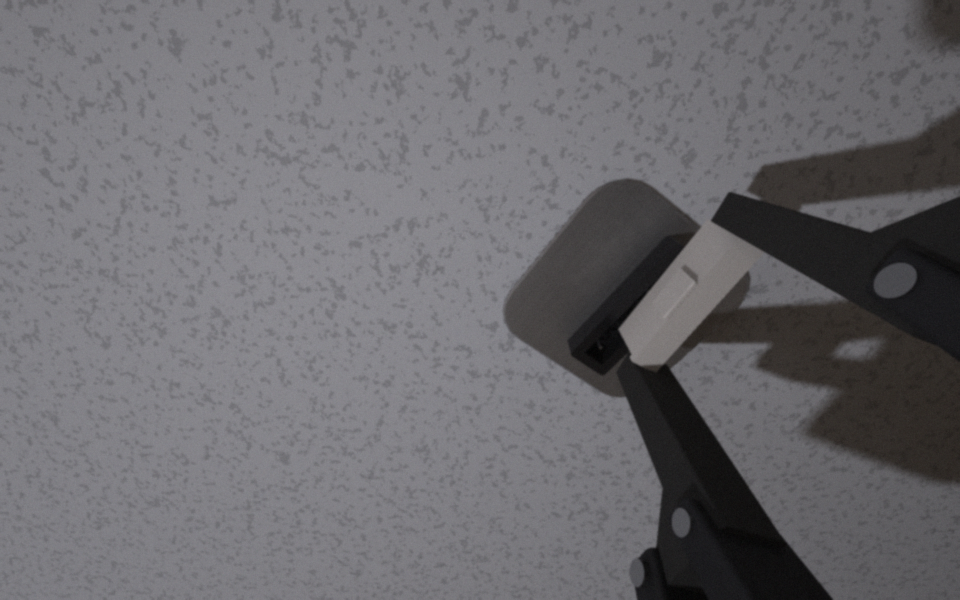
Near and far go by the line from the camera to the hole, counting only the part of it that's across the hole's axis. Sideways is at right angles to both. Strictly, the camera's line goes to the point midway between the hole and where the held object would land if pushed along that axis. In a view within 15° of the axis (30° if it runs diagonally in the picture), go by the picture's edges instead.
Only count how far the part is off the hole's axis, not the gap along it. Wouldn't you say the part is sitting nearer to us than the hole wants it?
Yes
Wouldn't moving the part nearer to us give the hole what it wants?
No
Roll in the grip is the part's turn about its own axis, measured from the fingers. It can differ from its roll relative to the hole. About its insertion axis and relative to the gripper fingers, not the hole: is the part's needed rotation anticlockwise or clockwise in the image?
anticlockwise
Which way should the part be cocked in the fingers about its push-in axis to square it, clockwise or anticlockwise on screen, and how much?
anticlockwise, 9.1°
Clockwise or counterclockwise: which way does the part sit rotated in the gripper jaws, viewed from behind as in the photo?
Clockwise
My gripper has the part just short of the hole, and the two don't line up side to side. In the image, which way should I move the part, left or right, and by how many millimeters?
Left, 11.8 mm
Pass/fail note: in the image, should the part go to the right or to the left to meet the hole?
To the left
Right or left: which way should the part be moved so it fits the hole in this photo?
left
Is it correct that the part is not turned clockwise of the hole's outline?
Yes
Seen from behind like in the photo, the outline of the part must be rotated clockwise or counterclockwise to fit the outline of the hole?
clockwise
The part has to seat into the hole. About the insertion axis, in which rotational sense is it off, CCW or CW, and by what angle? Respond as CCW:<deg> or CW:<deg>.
CCW:6.1
